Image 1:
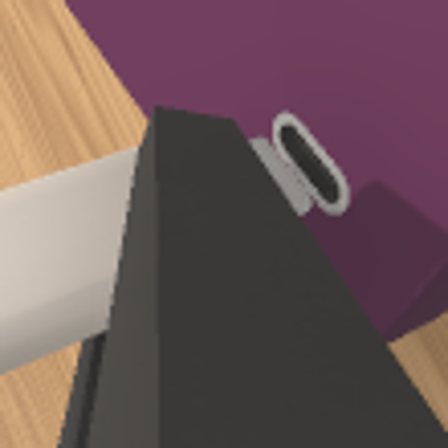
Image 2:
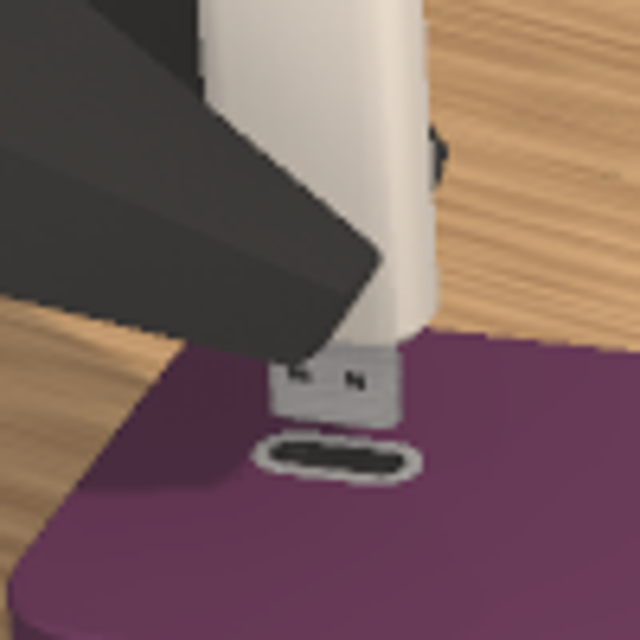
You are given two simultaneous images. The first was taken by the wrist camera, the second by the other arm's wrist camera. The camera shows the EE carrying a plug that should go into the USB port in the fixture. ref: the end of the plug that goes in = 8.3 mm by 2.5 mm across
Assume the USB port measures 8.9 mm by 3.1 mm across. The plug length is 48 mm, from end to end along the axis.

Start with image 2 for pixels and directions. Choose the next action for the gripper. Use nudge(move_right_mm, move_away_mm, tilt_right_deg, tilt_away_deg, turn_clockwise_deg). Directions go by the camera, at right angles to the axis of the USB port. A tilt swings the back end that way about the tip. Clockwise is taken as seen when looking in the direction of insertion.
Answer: nudge(-0.1, -0.3, 0, 0, 0)

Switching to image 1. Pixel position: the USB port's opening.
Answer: (309, 162)

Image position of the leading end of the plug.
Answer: (284, 173)

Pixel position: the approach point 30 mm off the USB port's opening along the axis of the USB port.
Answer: (11, 274)

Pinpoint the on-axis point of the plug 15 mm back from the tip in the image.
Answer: (144, 225)

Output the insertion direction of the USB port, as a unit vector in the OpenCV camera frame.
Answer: [0.84, -0.28, 0.46]

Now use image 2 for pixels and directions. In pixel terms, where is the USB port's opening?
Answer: (338, 458)

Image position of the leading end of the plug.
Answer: (337, 415)

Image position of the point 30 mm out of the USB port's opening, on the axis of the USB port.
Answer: (308, 6)

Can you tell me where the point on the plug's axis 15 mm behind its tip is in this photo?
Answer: (322, 194)

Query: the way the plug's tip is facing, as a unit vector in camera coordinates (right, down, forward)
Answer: [0.07, 0.79, 0.61]

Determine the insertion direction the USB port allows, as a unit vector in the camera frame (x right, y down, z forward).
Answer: [0.07, 0.79, 0.61]

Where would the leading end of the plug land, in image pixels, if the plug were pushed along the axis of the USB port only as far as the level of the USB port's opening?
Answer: (339, 456)

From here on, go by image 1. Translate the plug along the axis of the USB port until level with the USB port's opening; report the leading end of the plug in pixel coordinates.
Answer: (308, 164)
